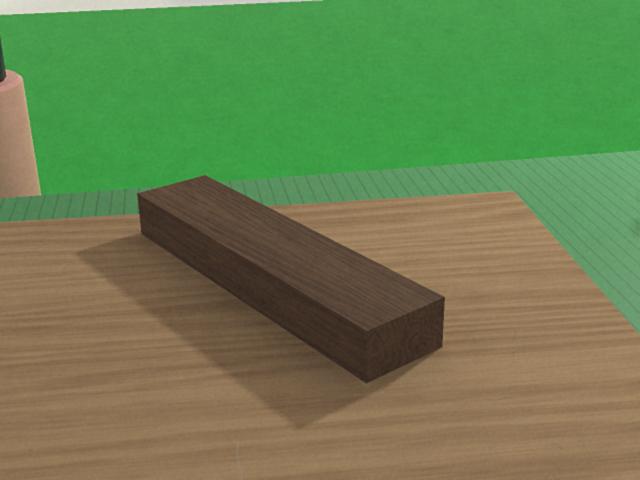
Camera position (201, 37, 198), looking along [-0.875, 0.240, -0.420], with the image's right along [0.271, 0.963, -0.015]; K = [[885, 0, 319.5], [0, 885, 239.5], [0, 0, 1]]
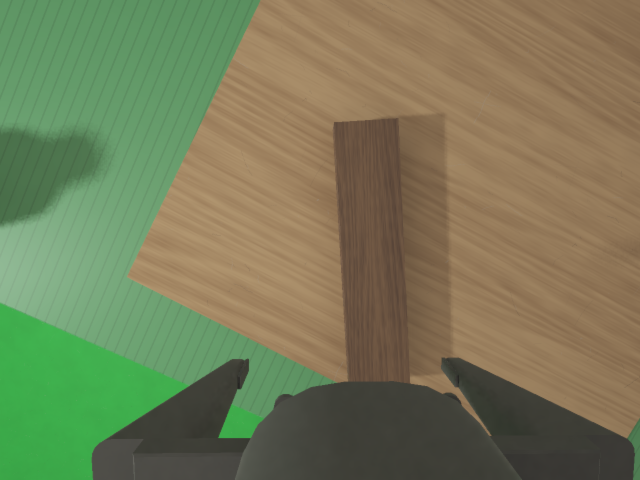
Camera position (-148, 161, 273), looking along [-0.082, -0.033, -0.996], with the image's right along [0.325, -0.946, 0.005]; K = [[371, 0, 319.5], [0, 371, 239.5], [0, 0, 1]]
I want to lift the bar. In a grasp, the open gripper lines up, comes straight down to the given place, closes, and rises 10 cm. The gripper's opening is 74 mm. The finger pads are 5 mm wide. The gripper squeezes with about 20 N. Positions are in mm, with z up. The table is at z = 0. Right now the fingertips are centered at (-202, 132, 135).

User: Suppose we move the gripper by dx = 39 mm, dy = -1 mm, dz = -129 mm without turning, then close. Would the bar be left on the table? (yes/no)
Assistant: no

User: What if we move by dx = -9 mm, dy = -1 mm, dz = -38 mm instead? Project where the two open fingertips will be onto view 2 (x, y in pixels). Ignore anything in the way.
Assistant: (259, 349) and (410, 348)

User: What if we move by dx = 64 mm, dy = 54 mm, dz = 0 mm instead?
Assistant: (163, 157) and (364, 156)

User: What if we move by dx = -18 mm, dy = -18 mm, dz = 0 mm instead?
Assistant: (279, 420) and (468, 418)

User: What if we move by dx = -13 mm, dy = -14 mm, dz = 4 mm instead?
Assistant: (271, 412) and (467, 410)

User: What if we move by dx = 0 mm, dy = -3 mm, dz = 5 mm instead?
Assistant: (253, 371) and (451, 370)

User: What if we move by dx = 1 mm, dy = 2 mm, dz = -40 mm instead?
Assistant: (261, 327) and (411, 326)

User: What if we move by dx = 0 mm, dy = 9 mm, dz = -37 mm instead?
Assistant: (245, 326) and (398, 325)
